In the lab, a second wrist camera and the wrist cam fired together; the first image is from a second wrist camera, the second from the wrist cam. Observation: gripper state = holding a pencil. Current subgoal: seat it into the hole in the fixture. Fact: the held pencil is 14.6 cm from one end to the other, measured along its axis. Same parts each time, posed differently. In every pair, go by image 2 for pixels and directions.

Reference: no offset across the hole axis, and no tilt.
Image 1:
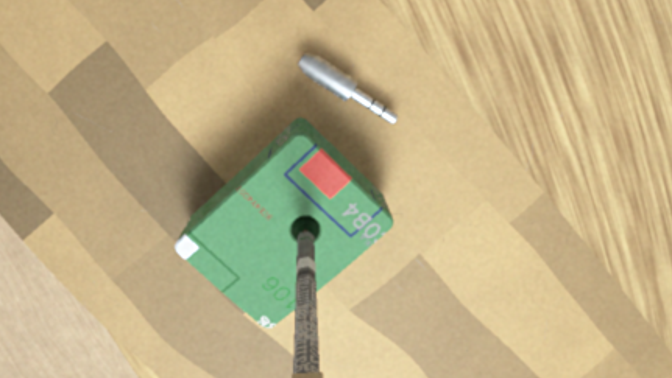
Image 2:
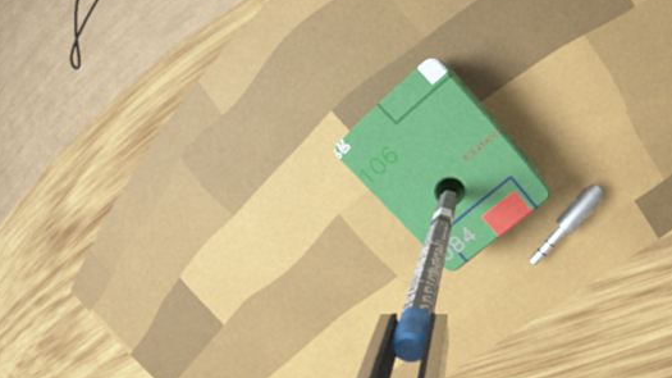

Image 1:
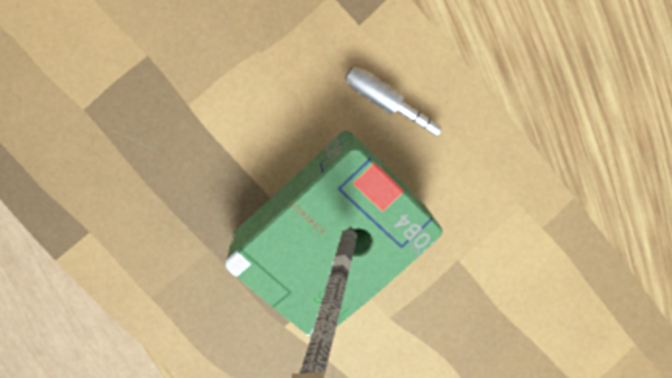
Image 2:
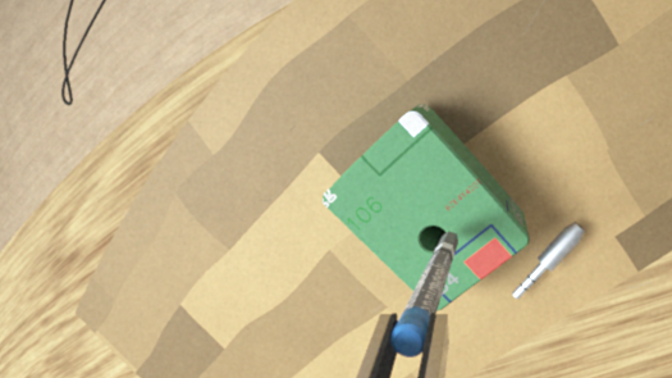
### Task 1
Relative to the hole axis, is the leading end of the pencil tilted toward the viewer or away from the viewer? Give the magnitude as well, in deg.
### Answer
12° away
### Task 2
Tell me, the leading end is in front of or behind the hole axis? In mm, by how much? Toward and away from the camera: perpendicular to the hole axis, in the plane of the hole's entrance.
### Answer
5.7 mm in front
